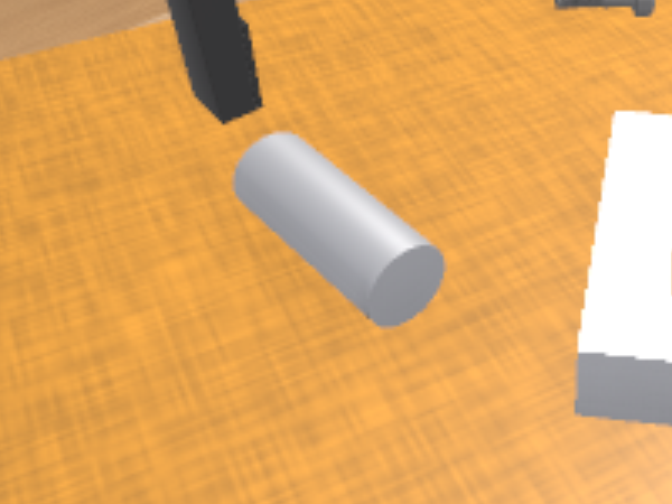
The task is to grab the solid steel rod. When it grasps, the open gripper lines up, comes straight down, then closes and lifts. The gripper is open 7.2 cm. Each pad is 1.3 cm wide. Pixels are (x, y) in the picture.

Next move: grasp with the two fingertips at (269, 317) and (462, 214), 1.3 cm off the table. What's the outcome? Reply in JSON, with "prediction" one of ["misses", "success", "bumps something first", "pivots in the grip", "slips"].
{"prediction": "success"}
